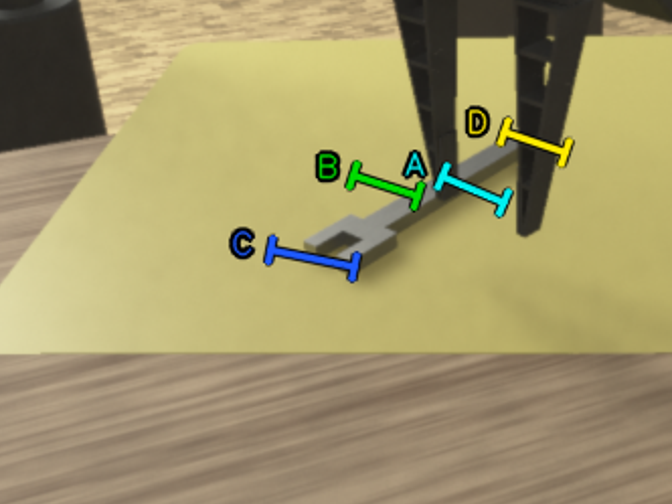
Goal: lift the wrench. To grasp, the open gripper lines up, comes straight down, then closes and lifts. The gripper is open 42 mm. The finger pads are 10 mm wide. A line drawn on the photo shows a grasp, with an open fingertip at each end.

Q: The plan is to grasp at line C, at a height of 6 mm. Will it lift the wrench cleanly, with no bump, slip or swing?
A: No.
